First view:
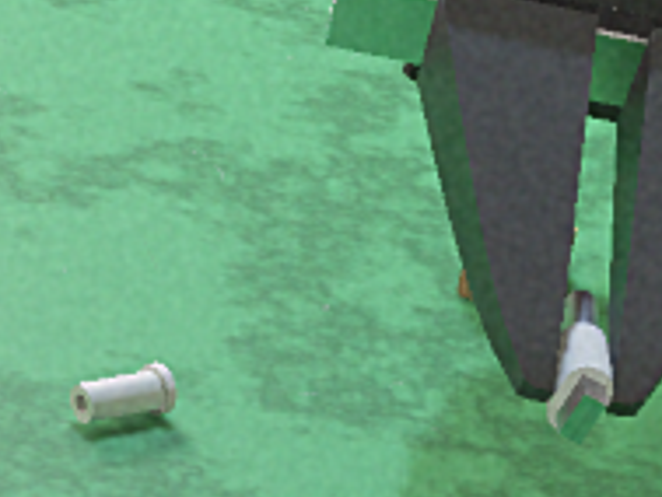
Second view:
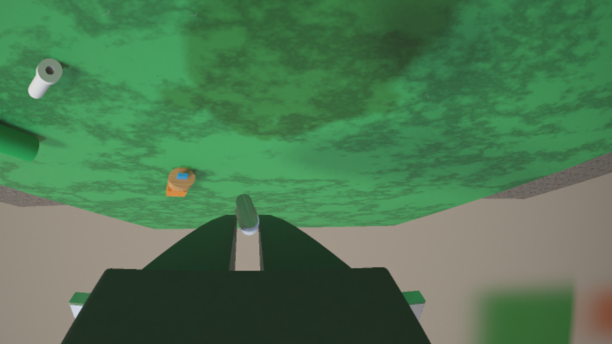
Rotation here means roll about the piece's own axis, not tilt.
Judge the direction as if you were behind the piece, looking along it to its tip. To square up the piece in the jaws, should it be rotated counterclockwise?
No

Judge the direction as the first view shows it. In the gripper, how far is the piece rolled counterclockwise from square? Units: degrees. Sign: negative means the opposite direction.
-18

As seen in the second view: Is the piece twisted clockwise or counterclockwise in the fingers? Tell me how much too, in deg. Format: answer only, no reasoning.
Counterclockwise, 18 degrees

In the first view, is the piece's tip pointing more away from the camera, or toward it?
Toward

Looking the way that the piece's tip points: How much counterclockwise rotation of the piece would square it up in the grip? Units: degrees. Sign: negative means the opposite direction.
-18
